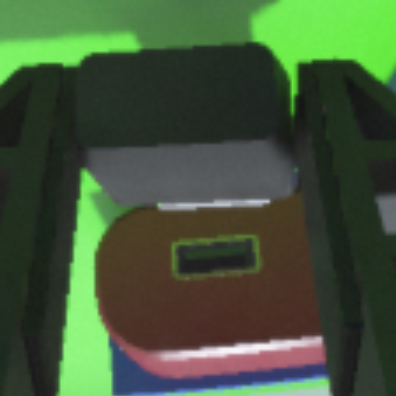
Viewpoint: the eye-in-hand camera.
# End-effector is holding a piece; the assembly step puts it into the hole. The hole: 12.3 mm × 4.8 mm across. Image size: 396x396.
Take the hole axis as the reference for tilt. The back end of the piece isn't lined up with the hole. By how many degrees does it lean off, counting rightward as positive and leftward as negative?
-5°
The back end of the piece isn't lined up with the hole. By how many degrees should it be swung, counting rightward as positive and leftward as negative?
+5°
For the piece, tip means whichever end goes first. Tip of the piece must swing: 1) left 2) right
1
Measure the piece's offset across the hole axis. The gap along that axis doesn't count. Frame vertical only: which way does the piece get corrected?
Toward the top
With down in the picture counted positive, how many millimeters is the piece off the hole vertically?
2.0 mm
